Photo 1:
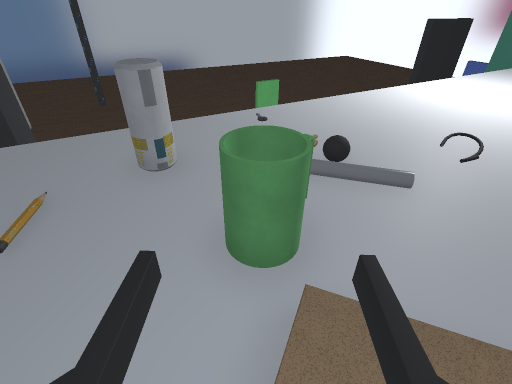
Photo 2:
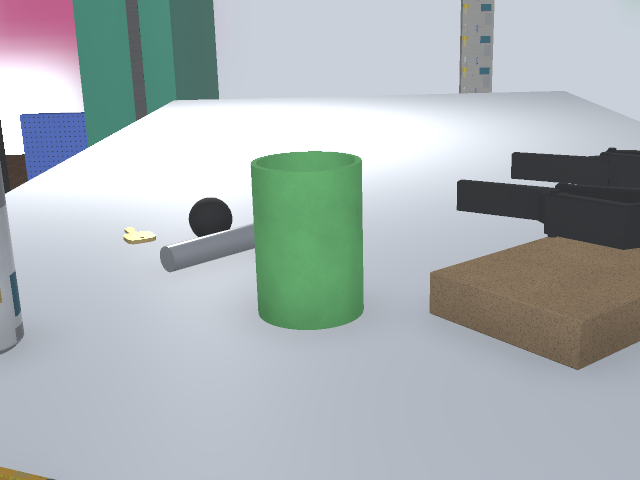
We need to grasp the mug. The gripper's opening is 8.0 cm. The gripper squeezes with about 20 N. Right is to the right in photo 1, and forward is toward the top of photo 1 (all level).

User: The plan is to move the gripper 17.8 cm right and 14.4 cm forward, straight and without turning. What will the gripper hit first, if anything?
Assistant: Nothing

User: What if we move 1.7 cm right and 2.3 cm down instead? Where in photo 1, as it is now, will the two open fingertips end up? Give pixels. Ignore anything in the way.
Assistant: (205, 299) and (382, 302)

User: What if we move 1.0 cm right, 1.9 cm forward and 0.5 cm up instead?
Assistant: (190, 224) and (366, 227)

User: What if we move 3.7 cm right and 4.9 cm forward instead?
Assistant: (250, 196) and (395, 198)

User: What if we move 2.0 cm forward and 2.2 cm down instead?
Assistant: (177, 263) and (335, 266)

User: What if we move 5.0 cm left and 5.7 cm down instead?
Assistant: (82, 339) and (236, 342)

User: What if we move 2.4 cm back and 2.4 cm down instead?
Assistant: (151, 356) and (361, 361)

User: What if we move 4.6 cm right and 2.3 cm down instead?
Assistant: (270, 300) and (447, 303)

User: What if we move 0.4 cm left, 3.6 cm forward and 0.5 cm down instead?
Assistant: (171, 217) and (325, 220)
